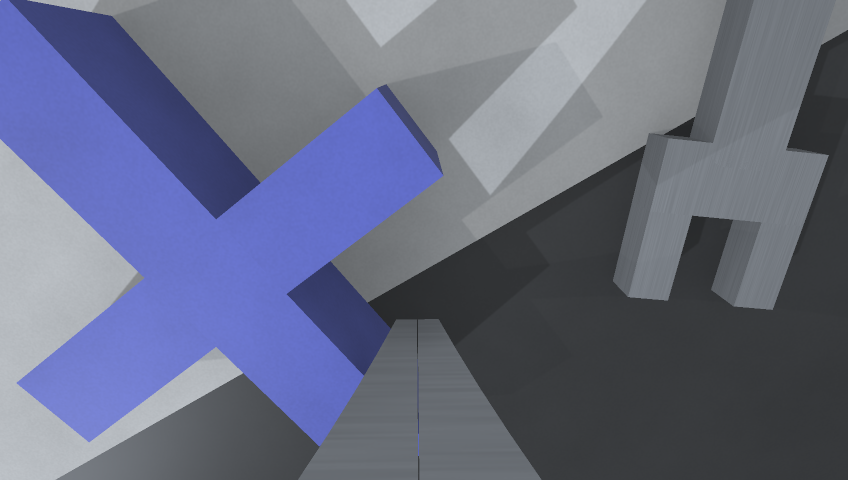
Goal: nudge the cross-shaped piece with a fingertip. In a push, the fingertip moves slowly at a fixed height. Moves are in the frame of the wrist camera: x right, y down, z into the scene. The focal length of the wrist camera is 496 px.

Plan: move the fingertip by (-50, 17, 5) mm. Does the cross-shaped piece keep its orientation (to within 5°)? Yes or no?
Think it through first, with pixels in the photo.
The push goes from (417, 331) to (237, 388).
In the photo, it goes mostly left.
The center of mass is at (241, 258). Projected to the push's height, it's at (237, 262).
The push's line passes below the center of mass.
Pushing left, below the center of mass, turns it clockwise.
Answer: No
